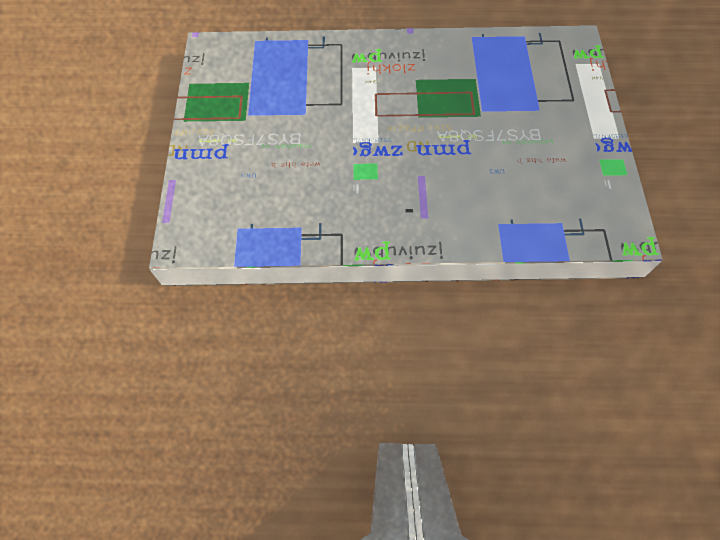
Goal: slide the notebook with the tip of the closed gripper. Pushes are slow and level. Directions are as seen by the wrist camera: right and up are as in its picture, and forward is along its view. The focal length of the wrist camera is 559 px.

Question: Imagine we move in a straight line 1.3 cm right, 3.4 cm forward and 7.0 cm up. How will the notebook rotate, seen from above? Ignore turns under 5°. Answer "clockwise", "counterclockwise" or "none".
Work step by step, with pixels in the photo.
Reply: The push goes from (406, 461) to (441, 194).
In the photo, it goes mostly up.
The center of mass is at (397, 145).
The push's line passes right of the center of mass.
Pushing up, right of the center of mass, turns it counterclockwise.
Answer: counterclockwise
